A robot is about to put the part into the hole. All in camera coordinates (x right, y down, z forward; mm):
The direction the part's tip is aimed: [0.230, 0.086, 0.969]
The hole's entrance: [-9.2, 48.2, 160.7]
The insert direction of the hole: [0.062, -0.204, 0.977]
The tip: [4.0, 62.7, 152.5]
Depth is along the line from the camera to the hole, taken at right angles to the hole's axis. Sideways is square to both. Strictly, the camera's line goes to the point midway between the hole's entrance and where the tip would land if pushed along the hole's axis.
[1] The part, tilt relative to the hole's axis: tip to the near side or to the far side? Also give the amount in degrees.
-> Far side, 15°
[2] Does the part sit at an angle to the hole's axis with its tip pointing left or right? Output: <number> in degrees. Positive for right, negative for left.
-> 12
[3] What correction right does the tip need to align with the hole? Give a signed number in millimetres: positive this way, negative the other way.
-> -15.3
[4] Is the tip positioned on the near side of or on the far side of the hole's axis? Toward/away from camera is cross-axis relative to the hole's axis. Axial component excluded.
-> Far side
